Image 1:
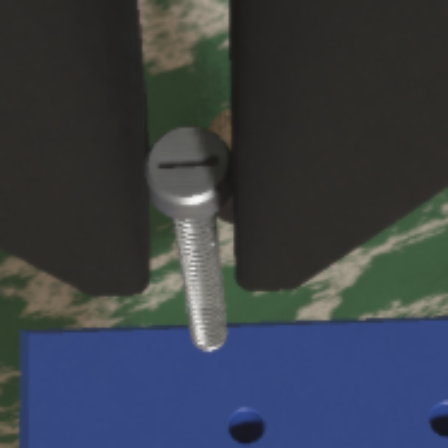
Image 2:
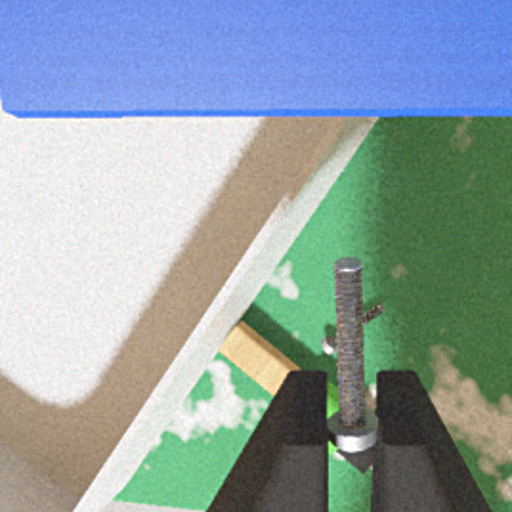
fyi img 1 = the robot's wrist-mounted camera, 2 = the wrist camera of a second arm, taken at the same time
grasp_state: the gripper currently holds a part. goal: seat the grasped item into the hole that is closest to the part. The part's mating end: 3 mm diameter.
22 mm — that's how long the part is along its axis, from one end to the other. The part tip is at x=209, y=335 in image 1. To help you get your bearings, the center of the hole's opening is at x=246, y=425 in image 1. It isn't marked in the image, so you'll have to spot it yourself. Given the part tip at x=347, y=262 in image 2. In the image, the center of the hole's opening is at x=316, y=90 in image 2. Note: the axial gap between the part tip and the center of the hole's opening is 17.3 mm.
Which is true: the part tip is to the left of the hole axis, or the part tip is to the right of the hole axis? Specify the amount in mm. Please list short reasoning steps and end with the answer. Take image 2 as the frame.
Tip at x=347, y=262, hole at x=316, y=90
Gap along the axis ≈ 17.3 mm
Pushed straight in, it lands at x=349, y=91
Its miss has a component of 33.1 px right
Scale that way ≈ 10.96 px/mm
Offset = 33.1 / 10.96 = 3.0 mm
=> 3.0 mm right

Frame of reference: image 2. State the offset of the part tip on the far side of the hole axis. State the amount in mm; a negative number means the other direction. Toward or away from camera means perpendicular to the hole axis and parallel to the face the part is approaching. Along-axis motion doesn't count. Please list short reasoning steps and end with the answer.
Image 2: tip at x=347, y=262, hole at x=316, y=90
Image 1: tip at x=209, y=335, hole at x=246, y=425
Let g be the gap along the axis, d the offset away from image 2's camera, and s the offset to the right in image 2
s ≈ 3.0 mm
In image 2 it looks 16.6 mm out along the axis: 0.95 g - 0.31 d = 16.6
In image 1 it looks 7.0 mm out along the axis: 0.43 g + 0.9 d - 0.04 s = 7.0
Solving: g = 17.4 mm, d = -0.4 mm
=> -0.4

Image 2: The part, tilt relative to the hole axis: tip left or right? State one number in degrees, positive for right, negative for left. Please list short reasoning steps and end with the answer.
Tip at x=347, y=262
20 mm back along its center line: x=352, y=425
If it were straight, that would be at x=346, y=425
The difference has a component of 6.8 px right
At about 9.09 px/mm, that's 6.8 / 9.09 = 0.7 mm
Its back end leans asin(0.7 / 20) = 2° that way, so its tip points left
=> -2
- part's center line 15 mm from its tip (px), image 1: x=195, y=223
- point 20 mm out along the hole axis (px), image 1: x=246, y=311
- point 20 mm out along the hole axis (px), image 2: x=317, y=284
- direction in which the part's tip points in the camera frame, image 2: [-0.05, -0.84, -0.54]
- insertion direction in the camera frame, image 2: [-0.01, -0.84, -0.54]
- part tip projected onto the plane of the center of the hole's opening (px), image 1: x=213, y=431
